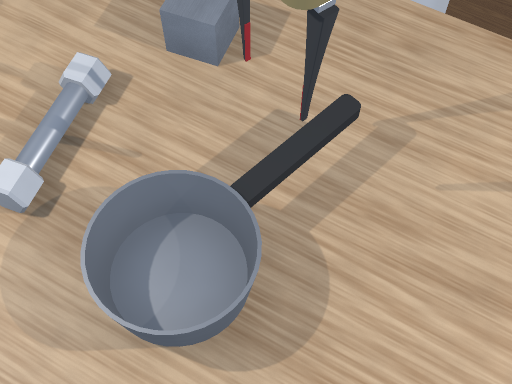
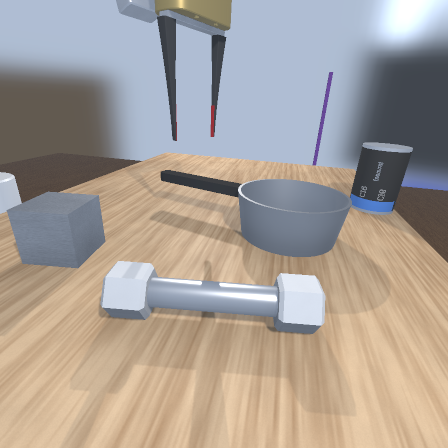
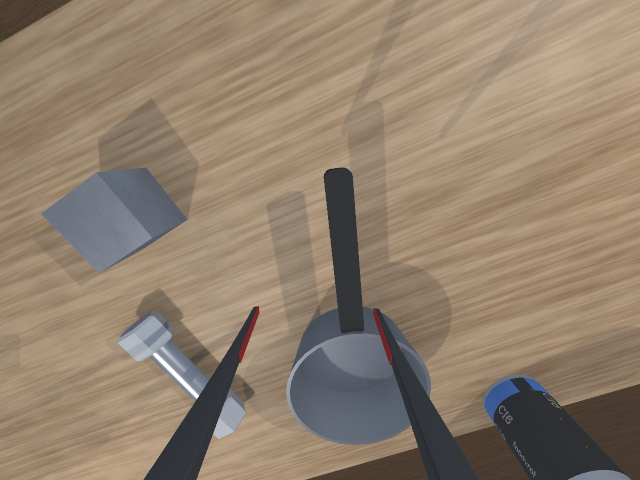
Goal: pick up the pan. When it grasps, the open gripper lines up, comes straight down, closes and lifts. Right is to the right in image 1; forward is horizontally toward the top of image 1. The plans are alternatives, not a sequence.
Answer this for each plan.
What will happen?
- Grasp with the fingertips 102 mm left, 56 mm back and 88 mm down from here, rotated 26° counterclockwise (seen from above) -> It swings in the fingers, since they grip too far from its center of mass.
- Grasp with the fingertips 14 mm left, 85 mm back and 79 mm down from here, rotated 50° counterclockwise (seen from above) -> It swings in the fingers, since they grip too far from its center of mass.
